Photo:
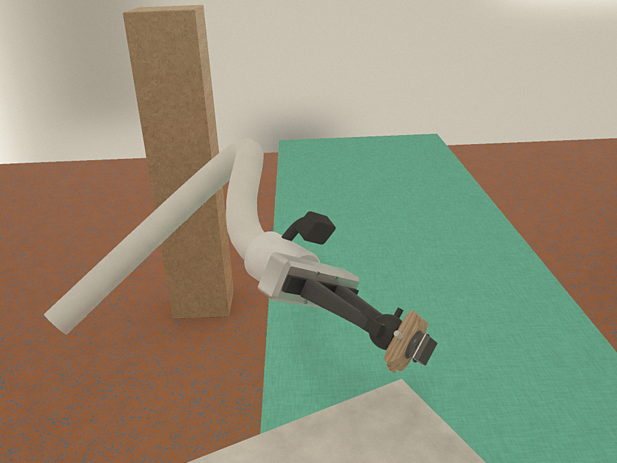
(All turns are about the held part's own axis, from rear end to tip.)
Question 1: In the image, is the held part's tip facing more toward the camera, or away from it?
Toward
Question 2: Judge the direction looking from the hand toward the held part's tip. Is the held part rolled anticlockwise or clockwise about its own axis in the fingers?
Anticlockwise
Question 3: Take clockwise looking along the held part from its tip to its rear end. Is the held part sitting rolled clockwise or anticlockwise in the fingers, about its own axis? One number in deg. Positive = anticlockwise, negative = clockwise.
-17.2
